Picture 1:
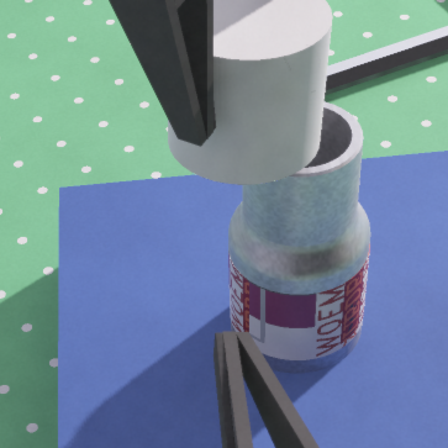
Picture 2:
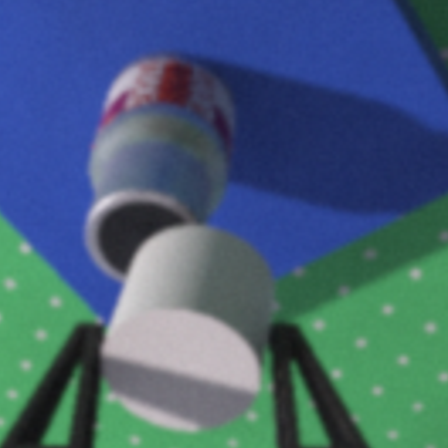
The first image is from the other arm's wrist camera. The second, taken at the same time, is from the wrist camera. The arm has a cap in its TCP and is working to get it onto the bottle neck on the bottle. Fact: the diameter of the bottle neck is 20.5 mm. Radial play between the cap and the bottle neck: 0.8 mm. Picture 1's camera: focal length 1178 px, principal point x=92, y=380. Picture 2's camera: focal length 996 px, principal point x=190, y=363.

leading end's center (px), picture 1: x=243, y=139
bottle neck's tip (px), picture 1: x=301, y=135
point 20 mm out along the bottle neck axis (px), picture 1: x=305, y=34
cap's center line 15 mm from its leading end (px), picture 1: x=246, y=59
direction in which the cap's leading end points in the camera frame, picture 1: [0.06, 0.69, 0.73]
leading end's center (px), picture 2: x=202, y=286
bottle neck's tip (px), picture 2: x=145, y=242
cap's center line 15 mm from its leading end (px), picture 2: x=188, y=341
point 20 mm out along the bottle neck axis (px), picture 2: x=130, y=315
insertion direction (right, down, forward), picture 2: [0.08, -0.66, 0.74]
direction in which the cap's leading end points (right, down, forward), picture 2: [0.17, -0.65, 0.74]
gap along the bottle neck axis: 4.5 mm
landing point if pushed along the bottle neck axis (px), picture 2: x=204, y=270
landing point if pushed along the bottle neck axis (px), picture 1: x=243, y=160

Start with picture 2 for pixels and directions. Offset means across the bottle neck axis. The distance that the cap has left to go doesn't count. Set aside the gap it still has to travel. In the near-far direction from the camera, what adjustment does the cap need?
Move it nearer the camera.

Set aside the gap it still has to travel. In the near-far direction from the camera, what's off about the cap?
It's too far from the camera.

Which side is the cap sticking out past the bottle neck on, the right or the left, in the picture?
right

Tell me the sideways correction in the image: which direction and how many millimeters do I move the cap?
Left, 10.9 mm

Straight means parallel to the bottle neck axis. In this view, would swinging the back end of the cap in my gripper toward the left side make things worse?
Yes

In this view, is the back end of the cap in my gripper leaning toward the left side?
Yes

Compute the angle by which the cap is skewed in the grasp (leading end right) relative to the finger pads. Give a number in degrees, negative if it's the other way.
9

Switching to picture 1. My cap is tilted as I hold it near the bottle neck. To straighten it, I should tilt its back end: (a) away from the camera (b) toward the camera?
b
